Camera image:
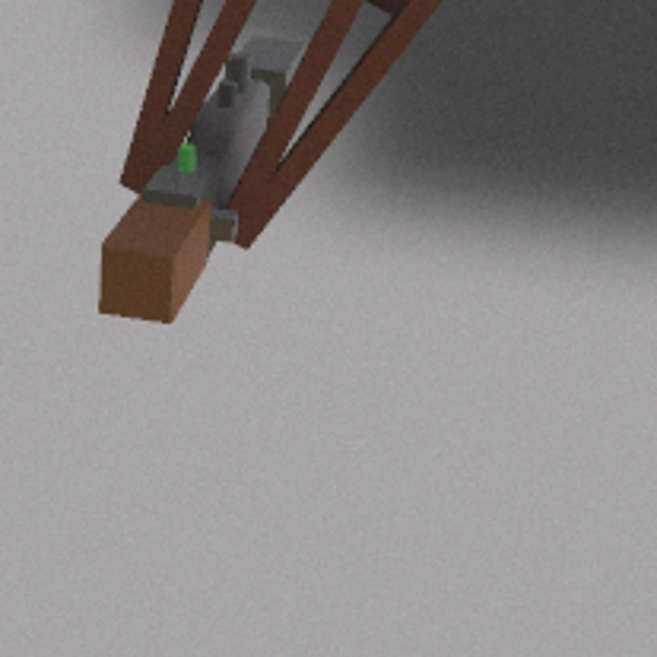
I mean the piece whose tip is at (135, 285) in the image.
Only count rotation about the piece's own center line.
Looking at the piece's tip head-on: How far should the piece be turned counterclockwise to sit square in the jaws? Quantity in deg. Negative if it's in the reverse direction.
-22.1
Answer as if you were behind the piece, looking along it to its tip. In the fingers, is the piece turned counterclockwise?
no
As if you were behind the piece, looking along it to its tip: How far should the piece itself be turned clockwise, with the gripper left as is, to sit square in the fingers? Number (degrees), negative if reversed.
-22.1
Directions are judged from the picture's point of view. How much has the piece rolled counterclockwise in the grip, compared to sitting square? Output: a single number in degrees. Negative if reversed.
22.1
